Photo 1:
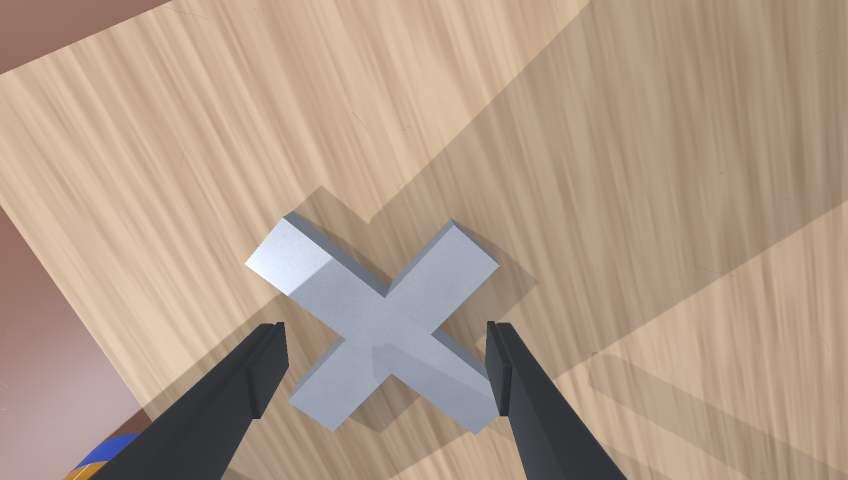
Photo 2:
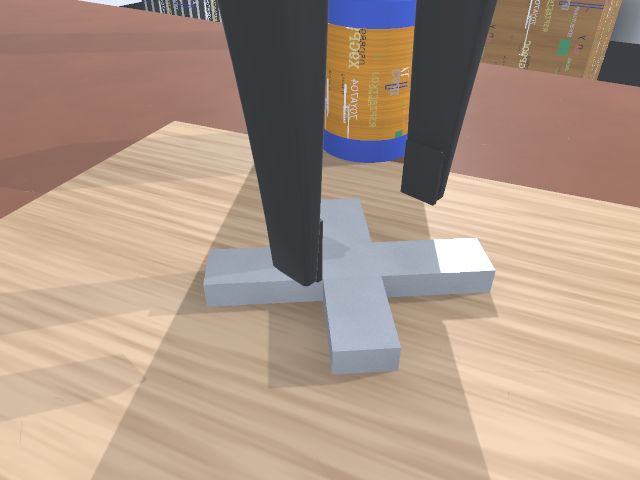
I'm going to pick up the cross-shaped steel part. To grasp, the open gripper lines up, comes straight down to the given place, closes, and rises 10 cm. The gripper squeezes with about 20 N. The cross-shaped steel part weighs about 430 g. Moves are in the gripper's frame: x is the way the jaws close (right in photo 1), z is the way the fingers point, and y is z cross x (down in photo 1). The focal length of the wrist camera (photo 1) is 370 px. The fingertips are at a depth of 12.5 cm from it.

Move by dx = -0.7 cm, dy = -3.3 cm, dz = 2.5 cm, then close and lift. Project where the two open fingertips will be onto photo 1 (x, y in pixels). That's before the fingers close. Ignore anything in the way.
[282, 230] and [460, 230]

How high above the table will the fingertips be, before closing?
0.7 cm

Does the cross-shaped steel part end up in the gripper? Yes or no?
No

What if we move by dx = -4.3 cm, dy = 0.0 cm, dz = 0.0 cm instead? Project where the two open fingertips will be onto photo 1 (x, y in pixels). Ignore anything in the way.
[157, 344] and [358, 343]
